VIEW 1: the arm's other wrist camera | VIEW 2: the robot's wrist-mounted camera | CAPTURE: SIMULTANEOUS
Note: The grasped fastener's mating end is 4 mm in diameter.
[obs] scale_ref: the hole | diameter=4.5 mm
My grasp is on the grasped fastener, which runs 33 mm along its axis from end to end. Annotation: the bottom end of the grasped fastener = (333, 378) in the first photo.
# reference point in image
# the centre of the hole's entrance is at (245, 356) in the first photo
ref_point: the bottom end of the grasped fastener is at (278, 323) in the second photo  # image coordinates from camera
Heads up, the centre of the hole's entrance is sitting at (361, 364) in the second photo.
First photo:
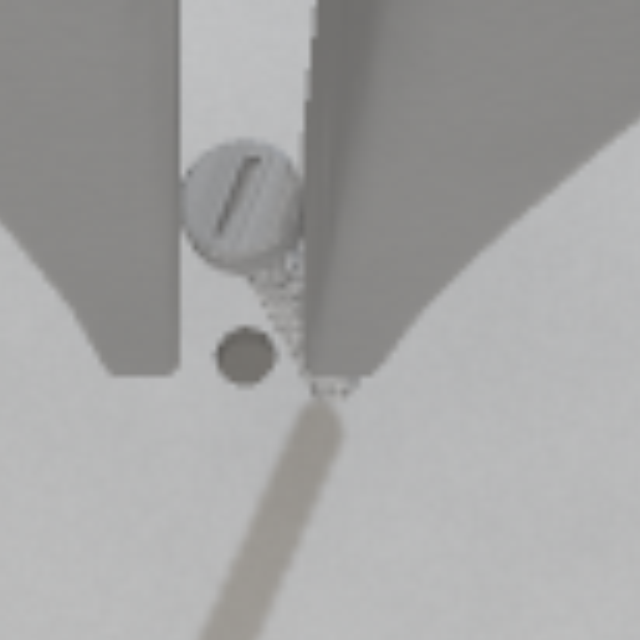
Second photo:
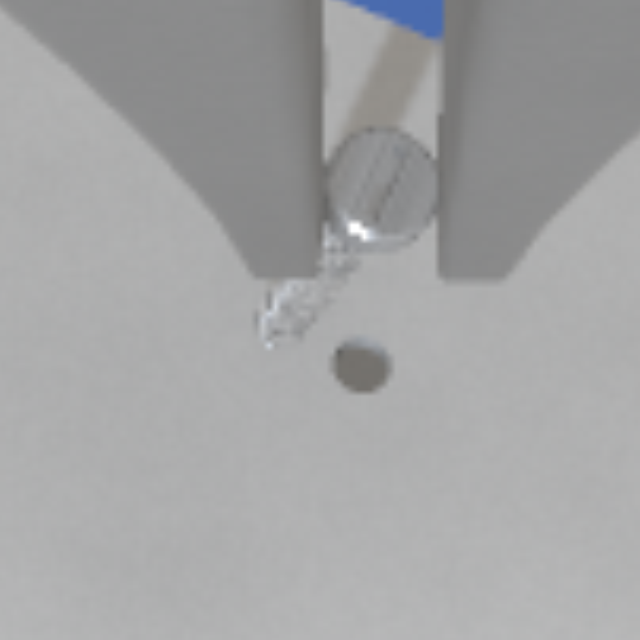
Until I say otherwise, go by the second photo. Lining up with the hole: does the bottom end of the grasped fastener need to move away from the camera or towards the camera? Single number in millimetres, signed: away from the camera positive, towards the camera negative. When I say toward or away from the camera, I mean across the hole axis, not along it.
-1.3
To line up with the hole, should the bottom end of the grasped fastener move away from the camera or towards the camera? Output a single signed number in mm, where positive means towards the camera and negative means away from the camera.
1.3
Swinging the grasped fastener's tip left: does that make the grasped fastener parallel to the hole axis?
No
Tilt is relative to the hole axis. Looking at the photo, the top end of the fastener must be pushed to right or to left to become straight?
left
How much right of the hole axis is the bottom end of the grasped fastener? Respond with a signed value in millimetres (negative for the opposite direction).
-6.9
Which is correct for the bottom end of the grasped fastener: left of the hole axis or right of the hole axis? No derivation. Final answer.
Left
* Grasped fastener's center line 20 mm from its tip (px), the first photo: (279, 276)
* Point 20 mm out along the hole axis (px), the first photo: (231, 253)
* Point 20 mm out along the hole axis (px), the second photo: (383, 284)
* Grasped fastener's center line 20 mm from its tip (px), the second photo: (339, 244)
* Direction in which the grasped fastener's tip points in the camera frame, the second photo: [-0.23, 0.16, 0.96]
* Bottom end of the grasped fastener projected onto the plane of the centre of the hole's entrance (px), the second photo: (277, 330)
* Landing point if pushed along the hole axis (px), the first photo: (334, 386)
